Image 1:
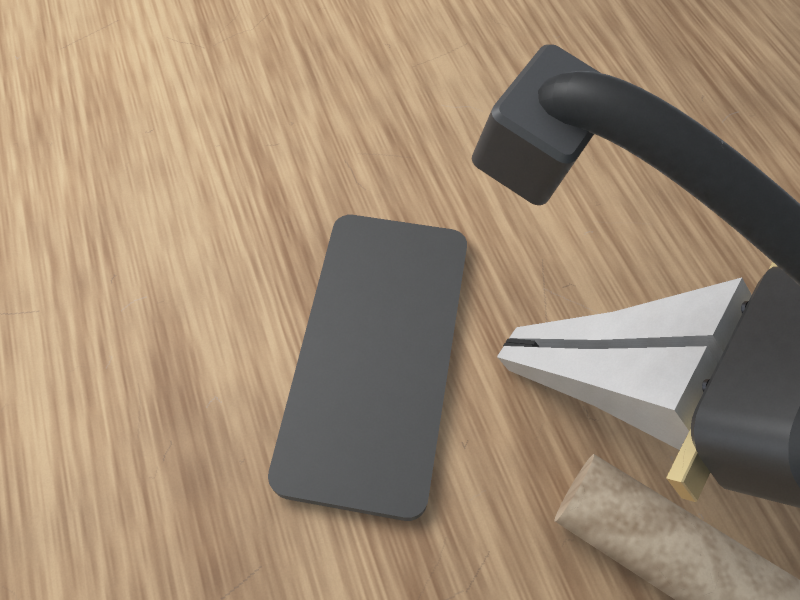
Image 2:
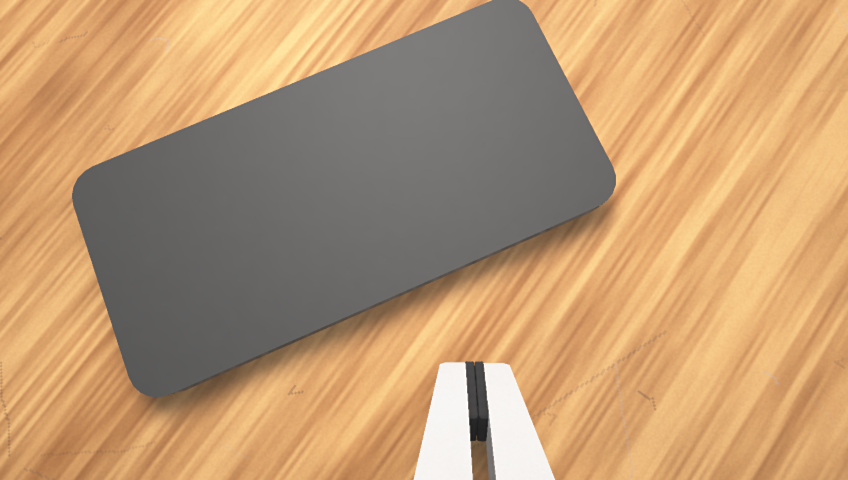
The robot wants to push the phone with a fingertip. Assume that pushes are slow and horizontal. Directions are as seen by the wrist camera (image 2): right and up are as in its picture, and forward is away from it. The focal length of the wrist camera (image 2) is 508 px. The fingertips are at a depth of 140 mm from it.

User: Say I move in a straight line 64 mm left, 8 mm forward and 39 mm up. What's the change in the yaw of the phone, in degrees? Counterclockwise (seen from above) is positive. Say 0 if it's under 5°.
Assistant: -28

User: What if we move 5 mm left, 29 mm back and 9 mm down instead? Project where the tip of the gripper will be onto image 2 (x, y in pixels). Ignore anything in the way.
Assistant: (463, 449)

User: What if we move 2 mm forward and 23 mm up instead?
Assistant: (472, 288)

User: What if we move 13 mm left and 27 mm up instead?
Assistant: (427, 274)
